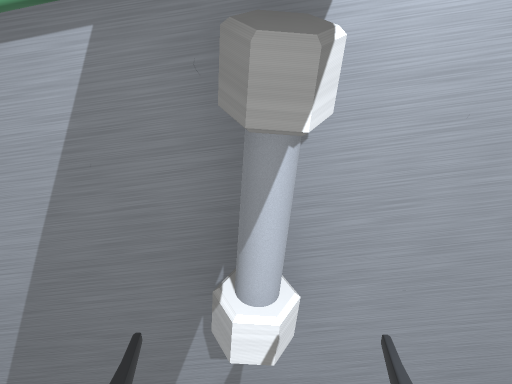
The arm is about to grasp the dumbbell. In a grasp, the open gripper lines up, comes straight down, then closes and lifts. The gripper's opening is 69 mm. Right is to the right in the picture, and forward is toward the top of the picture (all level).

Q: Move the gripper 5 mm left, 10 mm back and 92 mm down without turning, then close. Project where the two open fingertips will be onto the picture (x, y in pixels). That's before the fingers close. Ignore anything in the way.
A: (178, 193) and (323, 194)

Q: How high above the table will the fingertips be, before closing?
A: 15 mm

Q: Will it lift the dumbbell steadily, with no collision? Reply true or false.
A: true

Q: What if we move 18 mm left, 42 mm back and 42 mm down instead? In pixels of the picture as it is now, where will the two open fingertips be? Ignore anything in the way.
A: (136, 321) and (301, 322)
